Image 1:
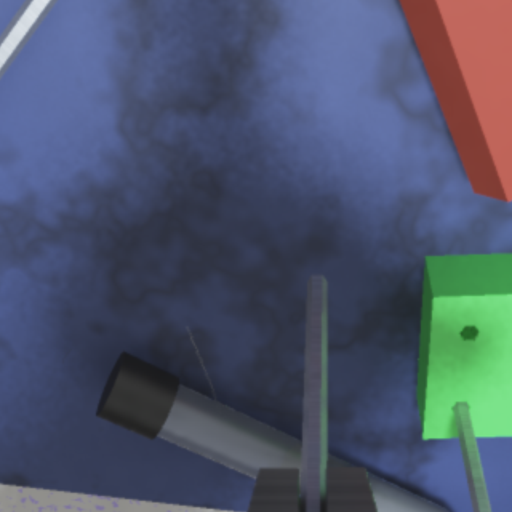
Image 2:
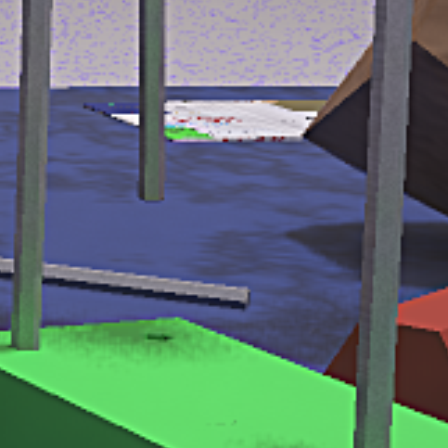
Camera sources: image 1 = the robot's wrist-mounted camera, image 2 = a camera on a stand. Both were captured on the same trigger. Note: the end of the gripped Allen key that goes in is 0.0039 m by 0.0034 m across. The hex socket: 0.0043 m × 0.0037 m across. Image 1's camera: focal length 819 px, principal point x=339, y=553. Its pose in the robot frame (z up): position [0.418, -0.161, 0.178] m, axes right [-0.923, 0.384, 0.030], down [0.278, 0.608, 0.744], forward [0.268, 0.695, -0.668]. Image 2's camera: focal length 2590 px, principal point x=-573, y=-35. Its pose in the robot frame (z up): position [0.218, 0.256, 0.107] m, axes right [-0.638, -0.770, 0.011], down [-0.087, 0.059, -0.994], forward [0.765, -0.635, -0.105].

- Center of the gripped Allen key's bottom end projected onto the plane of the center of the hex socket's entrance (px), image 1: x=316, y=251
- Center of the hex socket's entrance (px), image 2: x=156, y=336

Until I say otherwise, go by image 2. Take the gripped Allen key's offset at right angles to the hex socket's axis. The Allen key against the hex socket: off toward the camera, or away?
away

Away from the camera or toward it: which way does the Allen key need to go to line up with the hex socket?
toward
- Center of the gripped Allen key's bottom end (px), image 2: x=151, y=199
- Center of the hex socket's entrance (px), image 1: x=469, y=333
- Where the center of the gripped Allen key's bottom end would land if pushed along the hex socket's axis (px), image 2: x=148, y=275

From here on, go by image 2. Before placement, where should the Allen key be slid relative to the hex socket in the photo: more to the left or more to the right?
It should be slid more to the right.
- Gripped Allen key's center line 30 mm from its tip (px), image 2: x=152, y=7
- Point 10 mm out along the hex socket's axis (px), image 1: x=475, y=359
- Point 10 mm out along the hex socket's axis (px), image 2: x=159, y=266
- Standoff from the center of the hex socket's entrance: 12.0 mm
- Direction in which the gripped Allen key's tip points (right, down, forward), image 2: [0.02, 1.00, 0.09]
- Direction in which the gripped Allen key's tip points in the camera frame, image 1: [-0.01, -0.76, 0.65]
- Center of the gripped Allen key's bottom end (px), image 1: x=317, y=281

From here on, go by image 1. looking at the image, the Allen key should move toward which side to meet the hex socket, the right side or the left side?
the right side

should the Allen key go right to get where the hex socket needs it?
yes
